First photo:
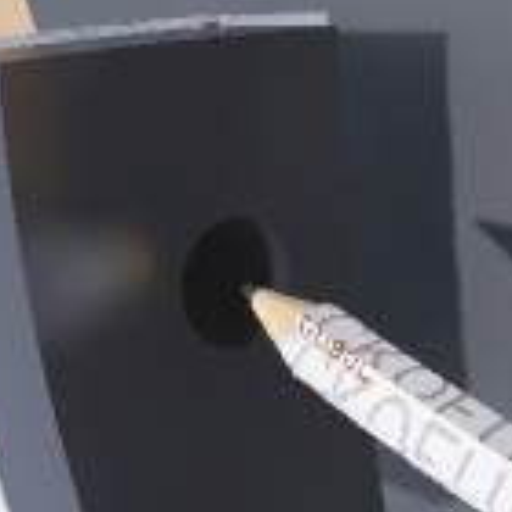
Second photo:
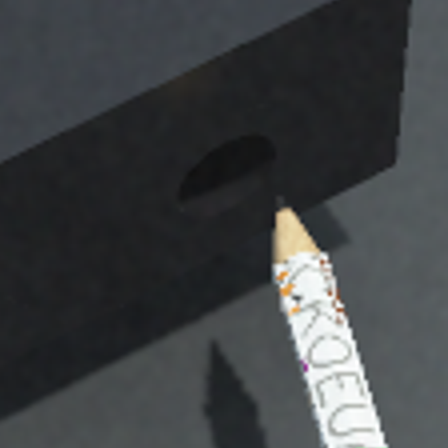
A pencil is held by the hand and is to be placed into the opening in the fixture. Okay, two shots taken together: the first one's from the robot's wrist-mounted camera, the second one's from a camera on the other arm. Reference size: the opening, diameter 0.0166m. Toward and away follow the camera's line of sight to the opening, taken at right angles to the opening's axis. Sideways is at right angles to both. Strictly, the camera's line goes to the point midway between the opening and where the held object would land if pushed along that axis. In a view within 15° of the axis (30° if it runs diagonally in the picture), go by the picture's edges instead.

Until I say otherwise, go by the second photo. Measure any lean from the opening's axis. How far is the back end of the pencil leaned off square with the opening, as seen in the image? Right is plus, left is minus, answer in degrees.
-16°

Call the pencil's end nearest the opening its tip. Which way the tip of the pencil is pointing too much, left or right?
It points too much to the right.

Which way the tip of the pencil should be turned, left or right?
It should be turned to the left.

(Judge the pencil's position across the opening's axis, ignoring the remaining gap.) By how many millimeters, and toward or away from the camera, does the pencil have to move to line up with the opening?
4 mm away from the camera.

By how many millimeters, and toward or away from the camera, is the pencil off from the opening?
4 mm toward the camera.

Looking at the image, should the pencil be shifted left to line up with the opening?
Yes
